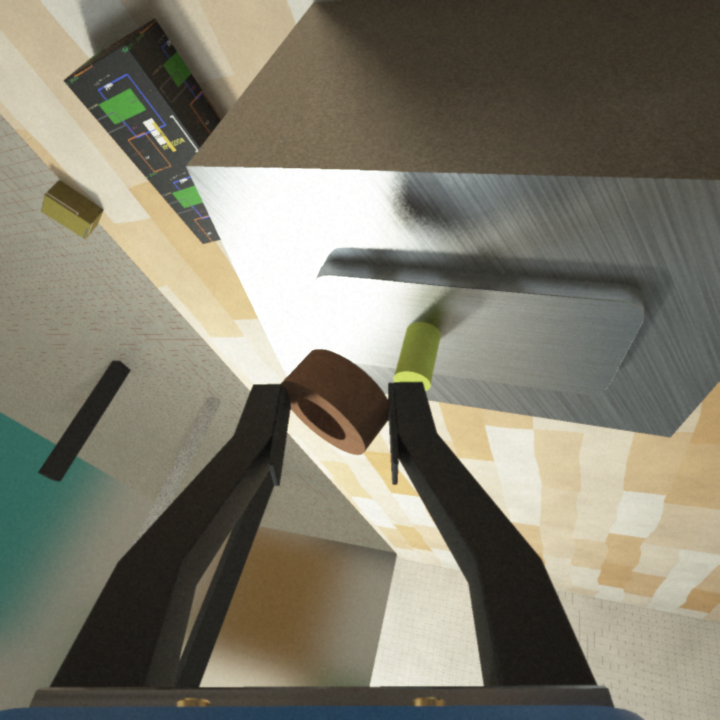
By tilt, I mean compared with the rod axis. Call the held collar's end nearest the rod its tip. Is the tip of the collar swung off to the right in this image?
Yes.
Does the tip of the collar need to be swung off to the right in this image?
No.
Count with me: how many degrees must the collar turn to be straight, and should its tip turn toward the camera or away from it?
3 degrees, away from the camera.
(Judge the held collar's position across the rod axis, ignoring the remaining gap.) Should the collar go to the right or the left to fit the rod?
It should go to the right.
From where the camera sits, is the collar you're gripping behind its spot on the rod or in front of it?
In front
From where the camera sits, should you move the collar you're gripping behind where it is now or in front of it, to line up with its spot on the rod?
Behind
